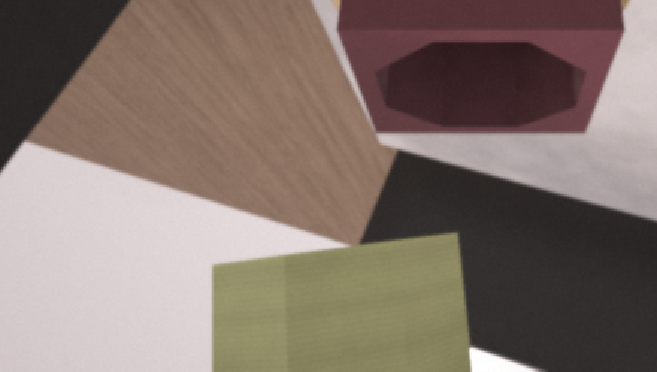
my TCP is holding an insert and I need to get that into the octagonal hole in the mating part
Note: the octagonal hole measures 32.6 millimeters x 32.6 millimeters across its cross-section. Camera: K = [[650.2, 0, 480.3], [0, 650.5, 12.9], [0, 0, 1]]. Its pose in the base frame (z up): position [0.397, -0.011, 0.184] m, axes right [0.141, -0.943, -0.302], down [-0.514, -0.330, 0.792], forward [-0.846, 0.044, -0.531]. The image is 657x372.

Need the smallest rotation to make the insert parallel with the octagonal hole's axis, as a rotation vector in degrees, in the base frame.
[-9, 11, 3]
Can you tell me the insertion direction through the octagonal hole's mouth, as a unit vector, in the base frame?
[0.00, 0.31, -0.95]
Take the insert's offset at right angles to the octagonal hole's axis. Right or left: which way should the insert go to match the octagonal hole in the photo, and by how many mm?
Right, 20 mm
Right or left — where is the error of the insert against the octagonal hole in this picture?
Left
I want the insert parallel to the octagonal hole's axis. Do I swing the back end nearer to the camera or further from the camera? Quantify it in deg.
Nearer, 12°
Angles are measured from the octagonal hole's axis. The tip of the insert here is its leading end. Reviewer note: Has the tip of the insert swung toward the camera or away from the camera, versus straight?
The tip has swung 12° toward the camera.
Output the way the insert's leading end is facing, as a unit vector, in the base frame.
[0.19, 0.44, -0.87]
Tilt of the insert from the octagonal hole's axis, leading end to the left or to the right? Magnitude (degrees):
Left, 9°
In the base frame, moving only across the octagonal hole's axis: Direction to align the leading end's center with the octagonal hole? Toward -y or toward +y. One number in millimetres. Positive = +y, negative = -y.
-19
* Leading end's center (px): (339, 248)
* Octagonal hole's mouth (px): (480, 90)
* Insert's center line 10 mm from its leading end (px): (343, 326)
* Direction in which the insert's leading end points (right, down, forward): [-0.13, -0.94, 0.32]
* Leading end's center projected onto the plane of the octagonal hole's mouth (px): (357, 86)
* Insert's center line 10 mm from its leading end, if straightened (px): (331, 327)
